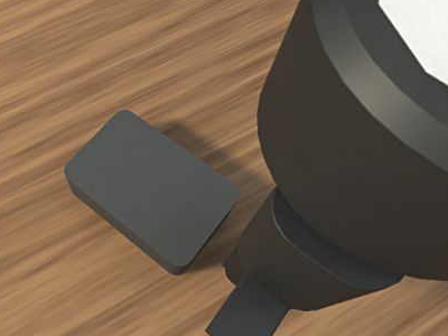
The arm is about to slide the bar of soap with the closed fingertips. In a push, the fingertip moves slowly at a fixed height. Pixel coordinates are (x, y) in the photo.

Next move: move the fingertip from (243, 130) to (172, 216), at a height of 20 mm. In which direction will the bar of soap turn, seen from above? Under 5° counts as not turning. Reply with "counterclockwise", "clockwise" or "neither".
clockwise
